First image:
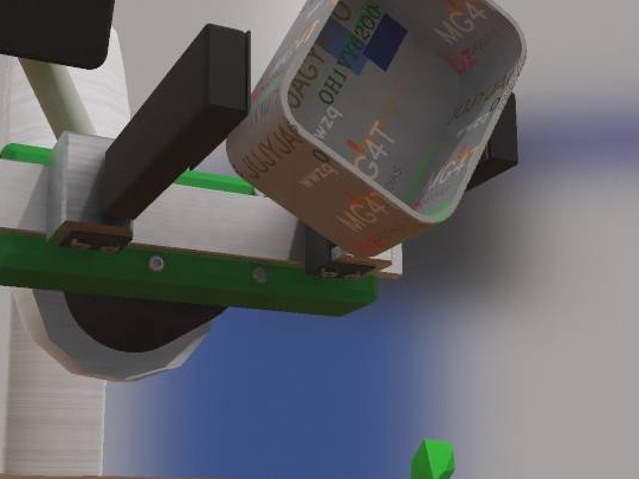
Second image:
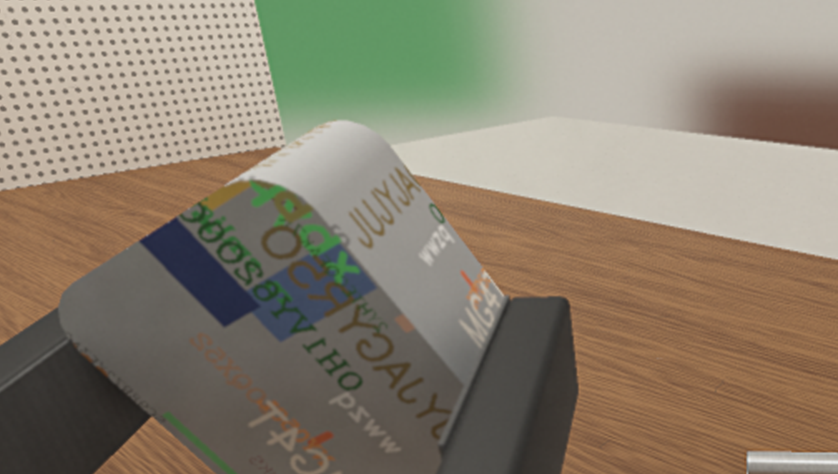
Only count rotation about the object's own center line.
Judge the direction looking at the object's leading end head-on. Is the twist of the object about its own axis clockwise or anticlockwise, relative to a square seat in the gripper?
Clockwise
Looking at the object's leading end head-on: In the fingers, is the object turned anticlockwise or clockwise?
Clockwise
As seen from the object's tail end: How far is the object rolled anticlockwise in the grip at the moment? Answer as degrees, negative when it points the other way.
28
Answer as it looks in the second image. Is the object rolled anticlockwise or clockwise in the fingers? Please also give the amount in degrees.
28° anticlockwise
